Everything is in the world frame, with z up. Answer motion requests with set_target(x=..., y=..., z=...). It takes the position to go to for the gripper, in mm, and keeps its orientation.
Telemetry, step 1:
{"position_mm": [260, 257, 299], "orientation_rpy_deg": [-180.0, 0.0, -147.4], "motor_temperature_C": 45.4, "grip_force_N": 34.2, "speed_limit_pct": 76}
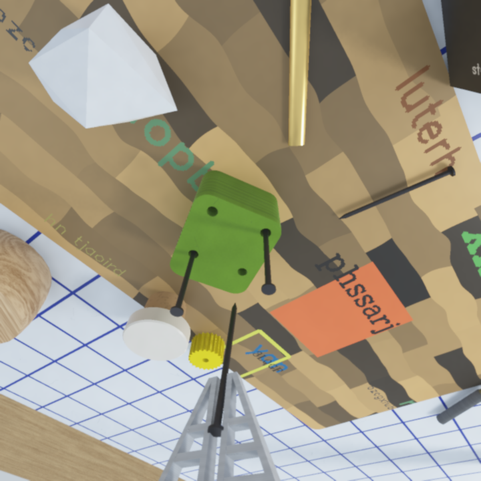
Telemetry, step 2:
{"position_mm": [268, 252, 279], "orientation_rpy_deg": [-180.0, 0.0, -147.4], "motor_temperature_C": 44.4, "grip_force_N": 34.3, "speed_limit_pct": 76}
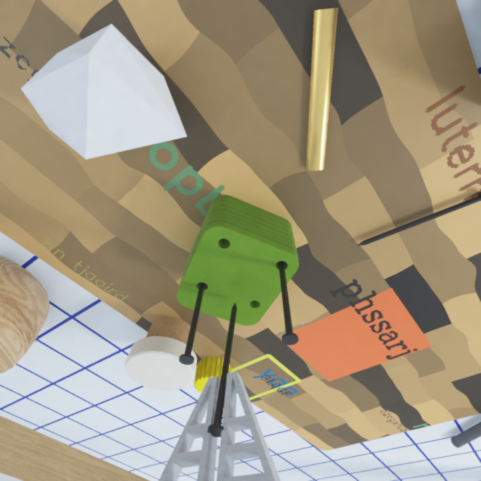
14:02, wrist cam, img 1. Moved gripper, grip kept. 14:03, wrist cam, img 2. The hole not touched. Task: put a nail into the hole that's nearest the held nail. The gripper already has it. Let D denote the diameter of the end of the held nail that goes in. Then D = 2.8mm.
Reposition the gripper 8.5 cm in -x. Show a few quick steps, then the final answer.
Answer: Now at [268, 252, 279]
Move by [-85, 0, 0]
x: 268 - 85 = 183
y: 252 + 0 = 252
z: 279 + 0 = 279
So: set_target(x=183, y=252, z=279)

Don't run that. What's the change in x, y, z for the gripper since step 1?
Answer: [8, -5, -20]

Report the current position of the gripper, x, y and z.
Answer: [268, 252, 279]
